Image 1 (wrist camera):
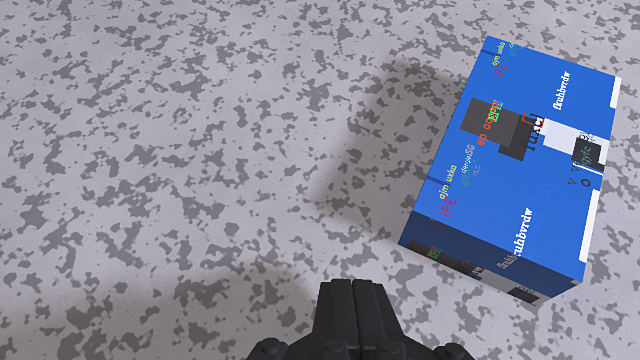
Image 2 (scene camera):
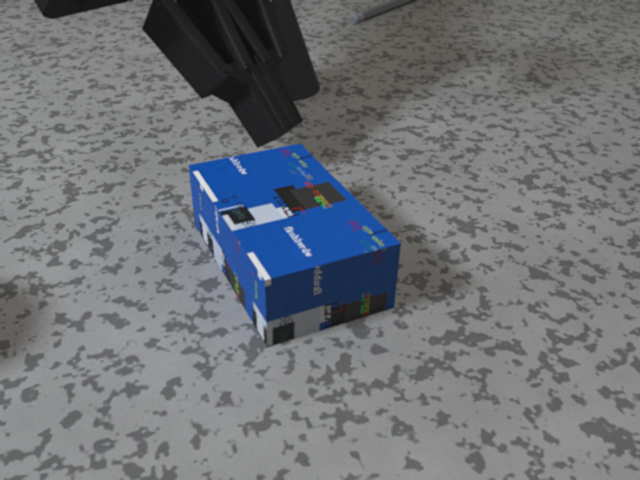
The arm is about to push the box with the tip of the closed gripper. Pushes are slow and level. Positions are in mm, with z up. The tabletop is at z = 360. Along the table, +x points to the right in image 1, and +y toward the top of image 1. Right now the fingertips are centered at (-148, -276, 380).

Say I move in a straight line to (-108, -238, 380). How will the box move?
It slides along with almost no turn.
